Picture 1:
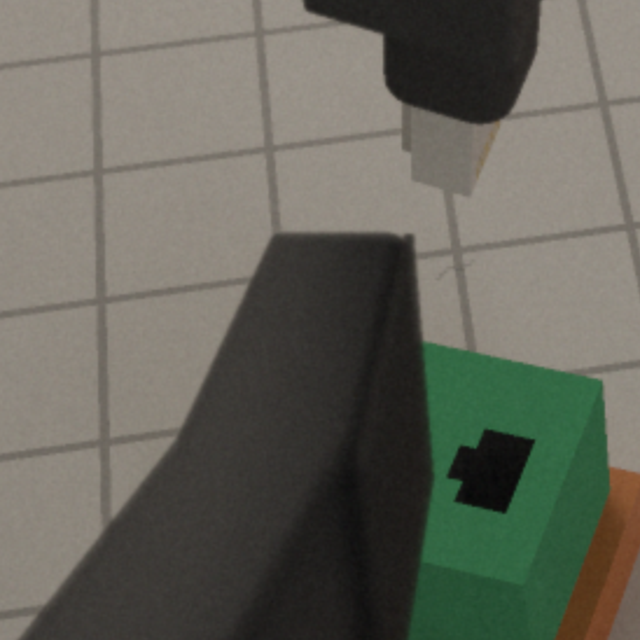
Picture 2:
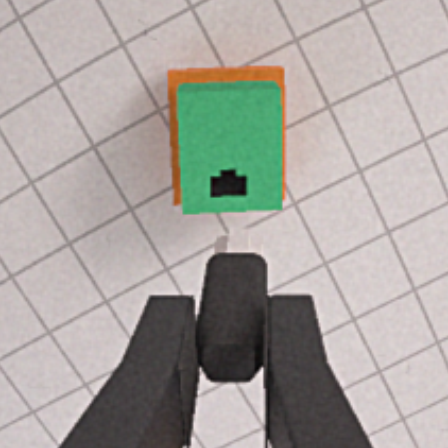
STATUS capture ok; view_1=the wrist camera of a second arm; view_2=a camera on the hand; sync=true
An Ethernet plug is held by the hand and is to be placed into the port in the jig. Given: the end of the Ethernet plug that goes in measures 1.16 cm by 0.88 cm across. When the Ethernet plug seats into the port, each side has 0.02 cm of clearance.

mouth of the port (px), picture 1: [495, 470]
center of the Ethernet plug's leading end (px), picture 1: [458, 148]
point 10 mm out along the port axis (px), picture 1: [488, 423]
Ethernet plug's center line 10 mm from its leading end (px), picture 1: [460, 93]
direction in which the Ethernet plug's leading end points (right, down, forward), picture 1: [-0.11, 0.51, 0.85]
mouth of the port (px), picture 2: [228, 186]
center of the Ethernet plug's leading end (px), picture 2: [240, 247]
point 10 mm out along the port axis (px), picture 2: [229, 194]
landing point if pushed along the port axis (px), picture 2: [230, 187]
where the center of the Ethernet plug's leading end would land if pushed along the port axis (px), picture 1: [500, 468]
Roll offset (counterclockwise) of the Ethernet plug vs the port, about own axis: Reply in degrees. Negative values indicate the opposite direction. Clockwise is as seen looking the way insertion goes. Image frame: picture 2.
0
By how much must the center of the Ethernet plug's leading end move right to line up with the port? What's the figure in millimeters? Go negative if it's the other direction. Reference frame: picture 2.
-0.5
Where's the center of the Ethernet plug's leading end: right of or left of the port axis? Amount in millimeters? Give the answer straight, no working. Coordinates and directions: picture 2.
0.5 mm right
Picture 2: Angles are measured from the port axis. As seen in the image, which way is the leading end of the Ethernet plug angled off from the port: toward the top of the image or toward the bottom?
top
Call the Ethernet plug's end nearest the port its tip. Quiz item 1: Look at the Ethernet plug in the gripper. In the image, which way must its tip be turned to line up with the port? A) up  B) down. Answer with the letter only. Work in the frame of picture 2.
B
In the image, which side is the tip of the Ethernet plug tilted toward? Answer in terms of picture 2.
Right
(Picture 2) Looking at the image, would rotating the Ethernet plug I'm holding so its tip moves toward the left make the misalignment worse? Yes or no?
No
